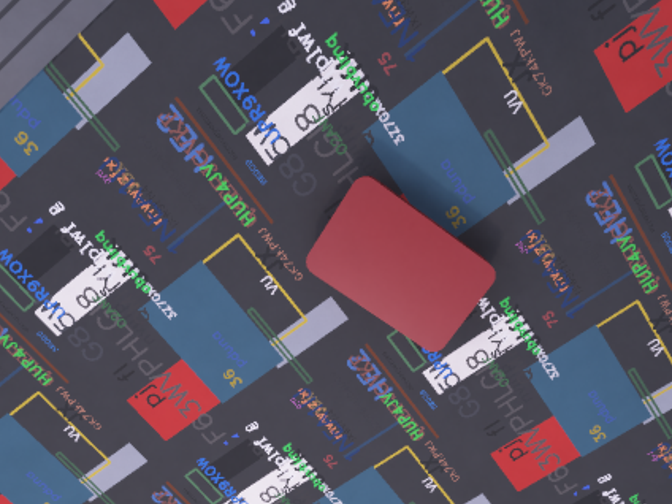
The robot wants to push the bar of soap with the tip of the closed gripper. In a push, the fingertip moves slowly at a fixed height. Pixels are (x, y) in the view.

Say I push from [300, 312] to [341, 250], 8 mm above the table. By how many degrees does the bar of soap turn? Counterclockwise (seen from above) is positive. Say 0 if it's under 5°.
-20
